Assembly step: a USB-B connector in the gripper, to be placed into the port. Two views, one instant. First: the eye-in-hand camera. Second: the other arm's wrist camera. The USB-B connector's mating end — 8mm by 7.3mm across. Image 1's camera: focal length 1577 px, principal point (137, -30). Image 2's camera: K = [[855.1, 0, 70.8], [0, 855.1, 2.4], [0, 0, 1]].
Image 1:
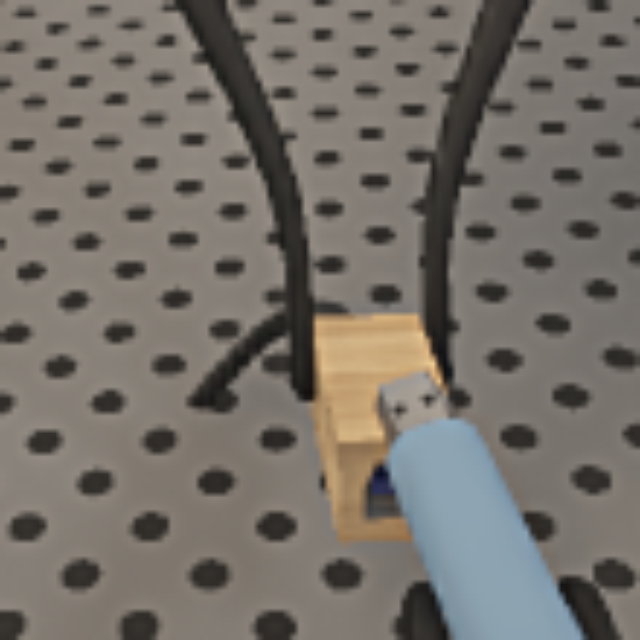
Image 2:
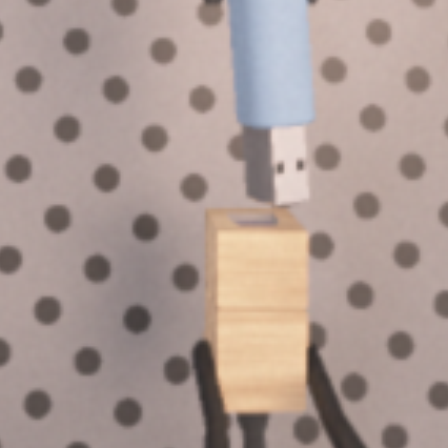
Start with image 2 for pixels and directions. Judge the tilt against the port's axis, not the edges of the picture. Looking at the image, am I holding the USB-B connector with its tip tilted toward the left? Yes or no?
No

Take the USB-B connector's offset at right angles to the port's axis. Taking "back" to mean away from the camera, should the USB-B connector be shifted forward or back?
back

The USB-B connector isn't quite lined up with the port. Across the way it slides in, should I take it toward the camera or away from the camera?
away

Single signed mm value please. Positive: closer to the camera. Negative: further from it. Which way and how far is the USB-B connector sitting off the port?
16.6

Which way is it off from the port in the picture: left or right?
Right
